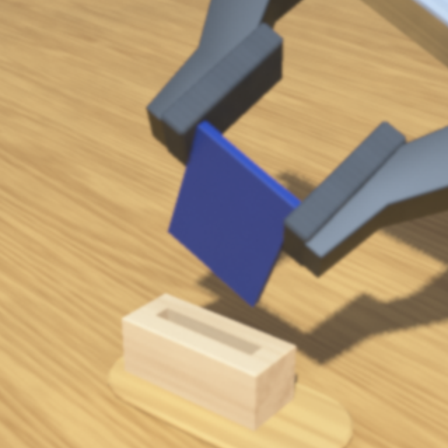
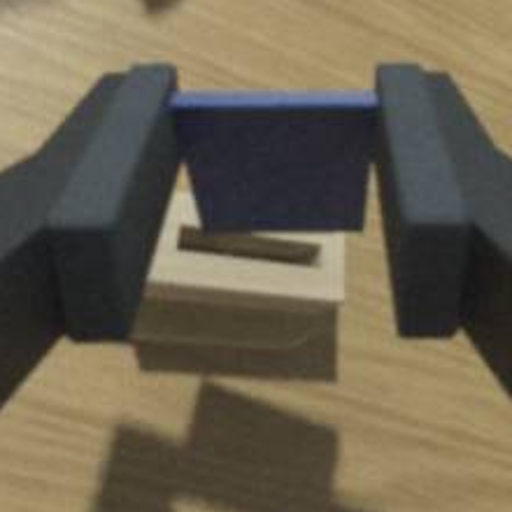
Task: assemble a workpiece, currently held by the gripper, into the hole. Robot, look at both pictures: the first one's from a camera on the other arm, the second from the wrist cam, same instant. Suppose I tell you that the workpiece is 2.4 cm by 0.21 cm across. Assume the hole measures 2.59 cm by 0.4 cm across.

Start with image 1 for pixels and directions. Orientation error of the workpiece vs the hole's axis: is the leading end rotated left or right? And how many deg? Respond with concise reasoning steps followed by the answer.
Leading end at (212,267)
30 mm back along its center line: (247,171)
If it were straight, that would be at (212,126)
The difference has a component of 34.1 px right
At about 5.46 px/mm, that's 34.1 / 5.46 = 6.2 mm
Its back end leans asin(6.2 / 30) = 12° that way, so its leading end points left
Answer: left, 12°
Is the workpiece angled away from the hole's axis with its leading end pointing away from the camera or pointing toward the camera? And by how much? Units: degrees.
away, 26°
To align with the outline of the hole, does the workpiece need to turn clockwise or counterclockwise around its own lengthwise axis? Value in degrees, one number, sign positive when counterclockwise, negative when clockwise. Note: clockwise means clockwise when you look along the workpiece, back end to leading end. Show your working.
Across its leading end, its midline runs from (170,229) to (255,305)
Matched to the hole, that would run from (169,230) to (256,304)
So it's rolled about 1° clockwise
Answer: +1
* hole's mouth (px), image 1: (207,330)
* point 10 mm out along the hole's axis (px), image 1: (207,289)
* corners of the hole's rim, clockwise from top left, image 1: (154,315), (167,307), (262,347), (250,355)
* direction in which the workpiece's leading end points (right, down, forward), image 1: [-0.29, 0.56, 0.78]
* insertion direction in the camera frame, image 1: [-0.05, 0.88, 0.48]
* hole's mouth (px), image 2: (252,247)
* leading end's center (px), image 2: (283,227)
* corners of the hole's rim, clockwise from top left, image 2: (179,224), (321,244), (321,269), (175,250)
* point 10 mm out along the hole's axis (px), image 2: (276,234)
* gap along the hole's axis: 15.5 mm
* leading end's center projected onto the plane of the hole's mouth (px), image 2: (246,248)
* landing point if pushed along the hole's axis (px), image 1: (212,332)
